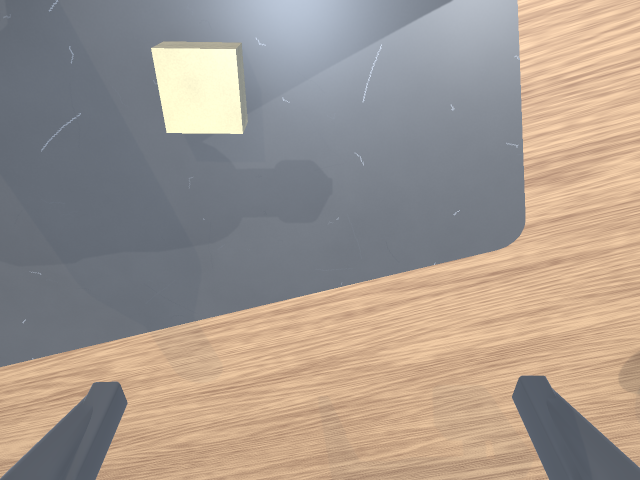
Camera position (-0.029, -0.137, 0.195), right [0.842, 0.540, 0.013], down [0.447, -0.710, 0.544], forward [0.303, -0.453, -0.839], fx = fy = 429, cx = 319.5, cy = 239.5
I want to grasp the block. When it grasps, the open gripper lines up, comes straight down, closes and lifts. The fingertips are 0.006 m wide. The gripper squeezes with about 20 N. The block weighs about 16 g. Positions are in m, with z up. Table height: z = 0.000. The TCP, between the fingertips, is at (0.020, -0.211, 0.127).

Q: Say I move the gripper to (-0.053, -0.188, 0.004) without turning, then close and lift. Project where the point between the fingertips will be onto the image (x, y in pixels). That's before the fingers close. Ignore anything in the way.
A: (198, 48)

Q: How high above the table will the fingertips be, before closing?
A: 0.004 m

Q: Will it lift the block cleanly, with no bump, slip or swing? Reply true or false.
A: true

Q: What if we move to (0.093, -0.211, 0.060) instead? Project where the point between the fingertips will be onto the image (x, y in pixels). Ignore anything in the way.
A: (461, 317)

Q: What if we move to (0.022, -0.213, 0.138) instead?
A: (323, 438)

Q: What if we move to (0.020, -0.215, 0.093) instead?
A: (312, 307)

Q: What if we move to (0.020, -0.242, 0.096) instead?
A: (270, 364)

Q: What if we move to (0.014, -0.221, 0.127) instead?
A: (278, 402)

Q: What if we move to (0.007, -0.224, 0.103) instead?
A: (261, 330)
